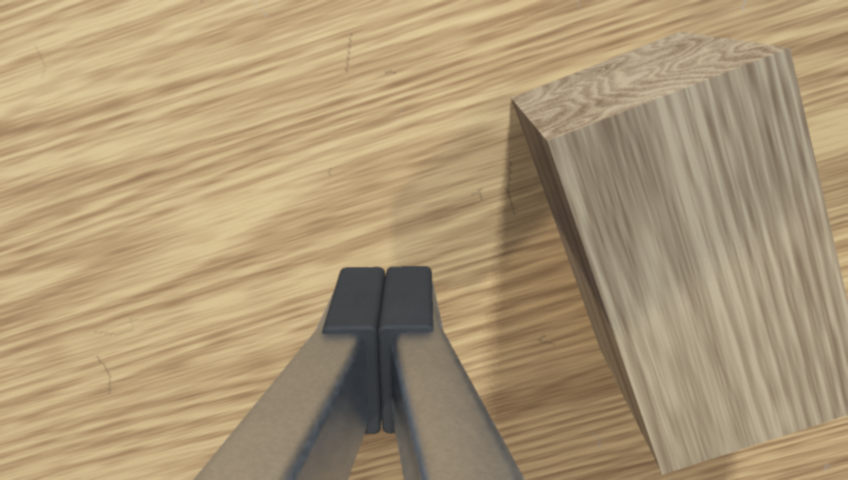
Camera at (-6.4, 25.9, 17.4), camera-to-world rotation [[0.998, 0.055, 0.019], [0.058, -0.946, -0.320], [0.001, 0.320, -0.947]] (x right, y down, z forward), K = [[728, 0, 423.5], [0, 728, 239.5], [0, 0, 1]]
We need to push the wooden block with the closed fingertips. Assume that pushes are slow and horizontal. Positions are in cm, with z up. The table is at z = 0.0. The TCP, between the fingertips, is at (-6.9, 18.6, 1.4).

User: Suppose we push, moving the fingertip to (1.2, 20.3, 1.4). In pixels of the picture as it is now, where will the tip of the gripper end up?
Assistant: (735, 267)

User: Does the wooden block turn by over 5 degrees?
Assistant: Yes

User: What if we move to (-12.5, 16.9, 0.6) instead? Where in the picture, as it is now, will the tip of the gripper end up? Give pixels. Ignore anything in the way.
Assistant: (168, 350)

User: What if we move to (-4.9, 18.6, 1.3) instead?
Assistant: (470, 314)

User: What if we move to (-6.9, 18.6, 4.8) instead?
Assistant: (379, 384)

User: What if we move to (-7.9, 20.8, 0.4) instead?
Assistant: (348, 210)
